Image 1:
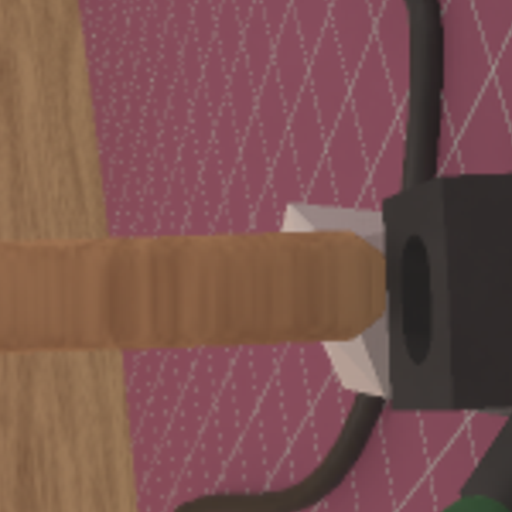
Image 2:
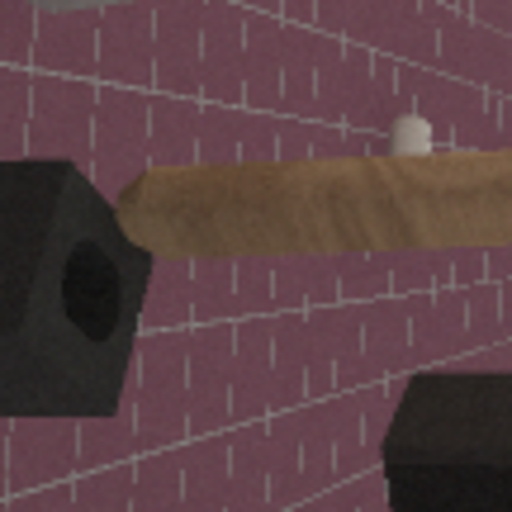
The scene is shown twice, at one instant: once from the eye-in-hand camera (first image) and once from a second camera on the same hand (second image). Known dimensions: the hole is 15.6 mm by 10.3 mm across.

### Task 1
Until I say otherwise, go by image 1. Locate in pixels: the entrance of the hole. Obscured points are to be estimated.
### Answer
(416, 299)
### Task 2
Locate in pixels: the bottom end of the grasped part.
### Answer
(380, 283)
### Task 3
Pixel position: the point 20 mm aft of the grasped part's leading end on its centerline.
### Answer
(228, 290)
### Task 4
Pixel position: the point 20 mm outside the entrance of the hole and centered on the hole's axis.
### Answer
(258, 306)
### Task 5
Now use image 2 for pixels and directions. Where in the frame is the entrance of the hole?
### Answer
(93, 291)
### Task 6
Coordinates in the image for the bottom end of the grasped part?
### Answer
(129, 214)
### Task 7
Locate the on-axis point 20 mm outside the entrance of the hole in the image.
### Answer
(257, 289)
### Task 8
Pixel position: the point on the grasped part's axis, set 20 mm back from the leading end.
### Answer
(287, 207)
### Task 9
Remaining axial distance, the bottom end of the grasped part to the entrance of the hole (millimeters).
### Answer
0.6 mm
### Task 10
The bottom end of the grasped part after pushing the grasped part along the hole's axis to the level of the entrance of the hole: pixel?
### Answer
(124, 215)
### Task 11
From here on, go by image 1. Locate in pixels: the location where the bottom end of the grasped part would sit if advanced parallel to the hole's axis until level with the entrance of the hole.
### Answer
(384, 283)
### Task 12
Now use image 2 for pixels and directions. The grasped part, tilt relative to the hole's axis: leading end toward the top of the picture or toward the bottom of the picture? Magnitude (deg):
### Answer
Down, 2°
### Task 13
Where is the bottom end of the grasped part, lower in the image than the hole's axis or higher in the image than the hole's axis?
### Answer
Higher
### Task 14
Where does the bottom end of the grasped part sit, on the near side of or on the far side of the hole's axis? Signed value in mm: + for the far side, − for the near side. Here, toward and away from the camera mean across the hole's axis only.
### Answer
7.2
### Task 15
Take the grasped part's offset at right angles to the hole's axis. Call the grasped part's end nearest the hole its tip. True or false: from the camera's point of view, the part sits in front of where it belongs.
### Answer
False
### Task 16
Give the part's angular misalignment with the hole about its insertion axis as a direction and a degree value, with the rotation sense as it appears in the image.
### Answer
clockwise 7 deg
